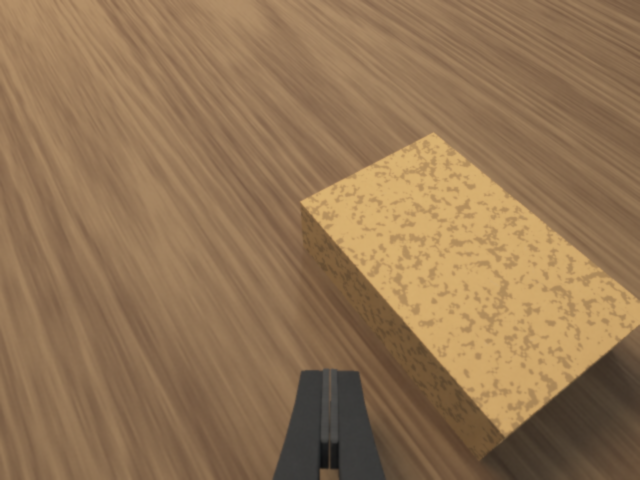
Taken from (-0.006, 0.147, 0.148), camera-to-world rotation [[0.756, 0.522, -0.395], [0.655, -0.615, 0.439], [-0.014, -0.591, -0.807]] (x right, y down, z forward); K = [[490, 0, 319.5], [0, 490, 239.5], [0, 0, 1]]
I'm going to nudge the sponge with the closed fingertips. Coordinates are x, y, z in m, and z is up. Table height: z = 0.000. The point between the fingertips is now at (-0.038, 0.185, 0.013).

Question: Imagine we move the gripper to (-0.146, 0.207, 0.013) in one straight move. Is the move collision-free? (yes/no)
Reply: yes
